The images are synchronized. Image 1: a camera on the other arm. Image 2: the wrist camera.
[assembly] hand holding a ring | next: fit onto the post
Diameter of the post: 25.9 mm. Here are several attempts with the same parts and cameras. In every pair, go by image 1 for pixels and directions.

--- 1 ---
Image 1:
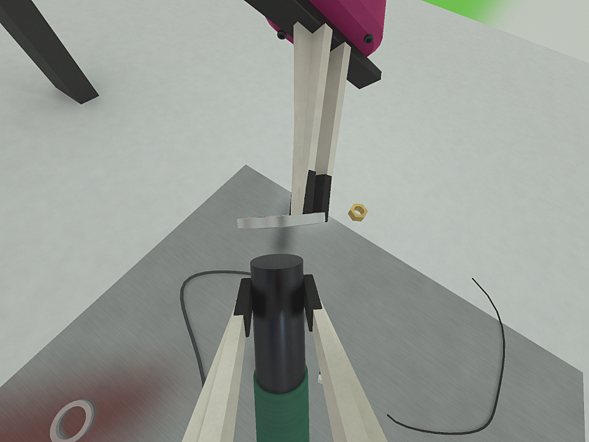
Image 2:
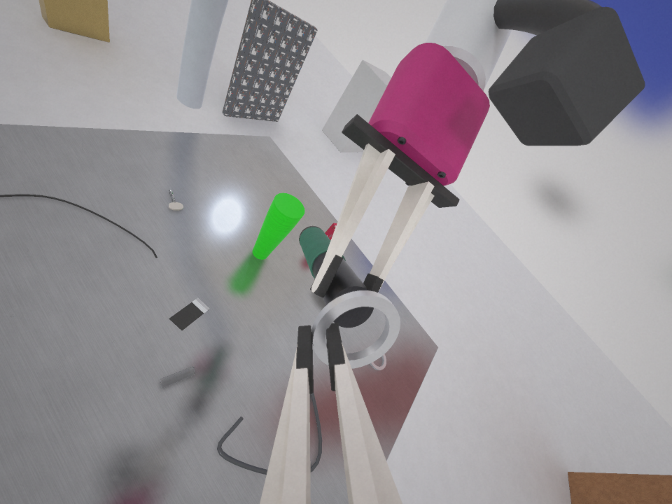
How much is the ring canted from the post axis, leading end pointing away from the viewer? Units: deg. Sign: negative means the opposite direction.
-4
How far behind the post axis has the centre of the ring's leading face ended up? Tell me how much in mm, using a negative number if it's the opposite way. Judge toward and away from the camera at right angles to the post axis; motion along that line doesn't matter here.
2.5
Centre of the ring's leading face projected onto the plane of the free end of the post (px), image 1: [283, 258]
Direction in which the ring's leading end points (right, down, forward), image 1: [0.07, 1.00, 0.05]
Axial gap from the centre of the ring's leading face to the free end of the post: 17.4 mm

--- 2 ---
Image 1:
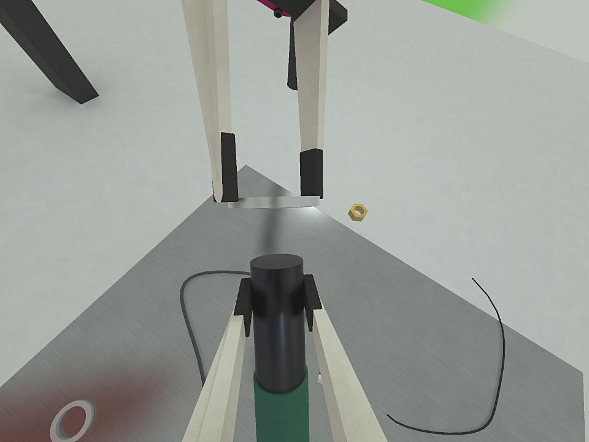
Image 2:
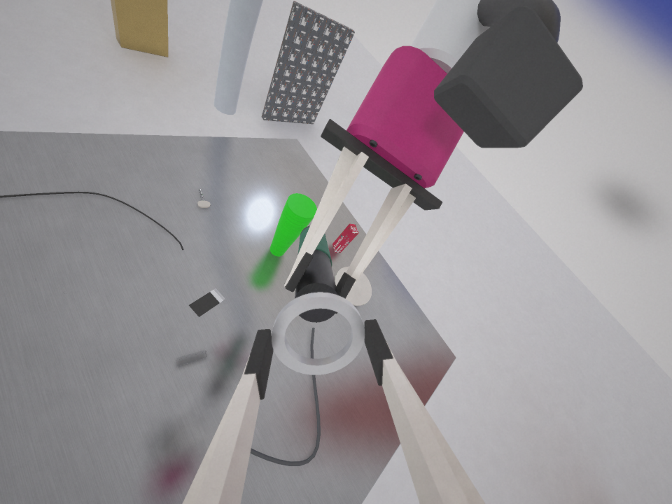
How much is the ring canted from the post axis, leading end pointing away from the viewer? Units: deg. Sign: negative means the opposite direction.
0
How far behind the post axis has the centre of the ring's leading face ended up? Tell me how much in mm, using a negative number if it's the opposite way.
0.0
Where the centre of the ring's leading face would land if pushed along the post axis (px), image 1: [276, 260]
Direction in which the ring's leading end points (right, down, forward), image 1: [0.03, 0.99, 0.11]
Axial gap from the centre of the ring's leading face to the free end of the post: 26.5 mm

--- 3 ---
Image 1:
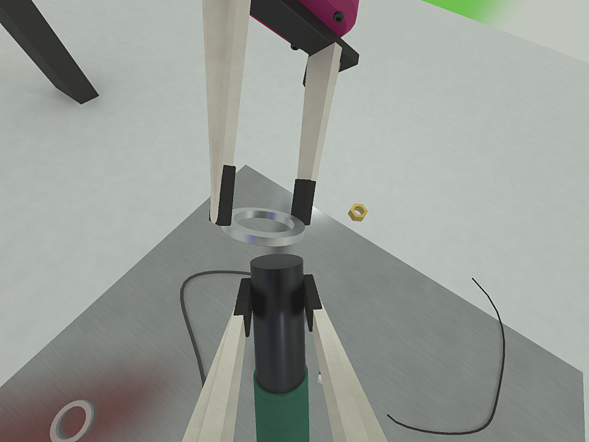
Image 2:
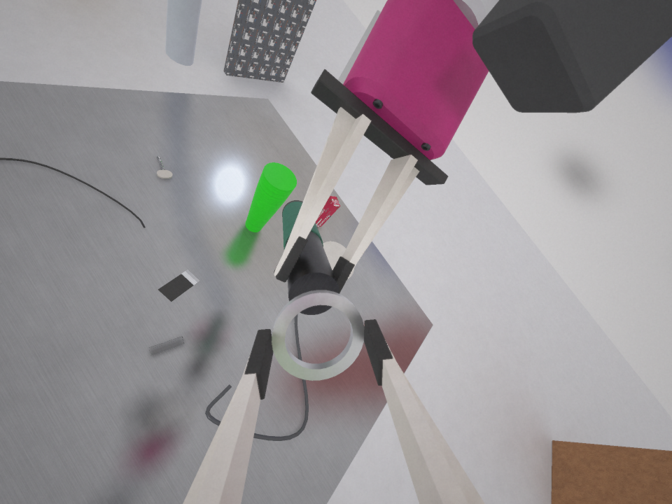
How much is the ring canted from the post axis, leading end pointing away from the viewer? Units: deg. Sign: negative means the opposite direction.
14
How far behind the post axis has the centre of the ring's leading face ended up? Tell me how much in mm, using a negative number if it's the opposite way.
10.0
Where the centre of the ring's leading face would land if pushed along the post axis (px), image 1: [265, 255]
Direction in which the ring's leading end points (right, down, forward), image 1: [-0.17, 0.93, 0.33]
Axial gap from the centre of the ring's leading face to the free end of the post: 14.9 mm

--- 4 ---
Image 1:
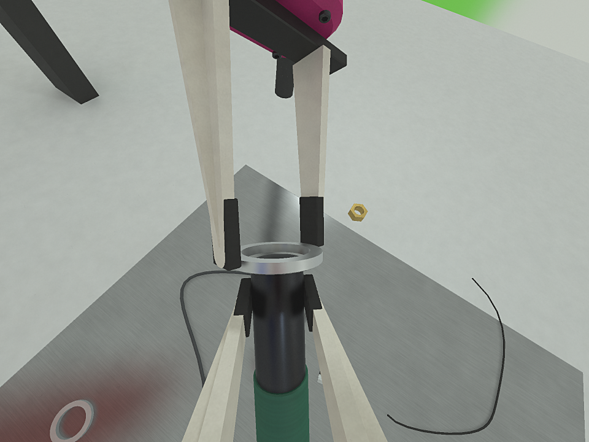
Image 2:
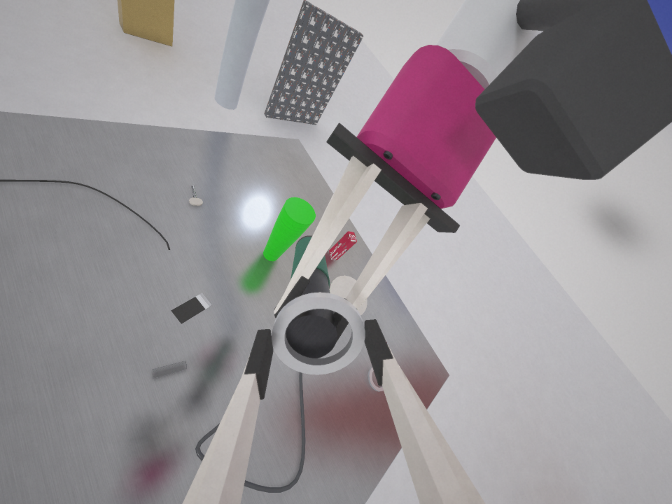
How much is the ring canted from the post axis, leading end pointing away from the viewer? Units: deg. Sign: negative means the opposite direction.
-1
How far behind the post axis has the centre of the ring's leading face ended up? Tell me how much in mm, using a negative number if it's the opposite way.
-6.3
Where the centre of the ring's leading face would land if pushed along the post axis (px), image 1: [276, 264]
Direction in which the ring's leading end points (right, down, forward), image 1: [0.01, 1.00, 0.09]
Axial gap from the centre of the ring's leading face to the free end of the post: 2.3 mm
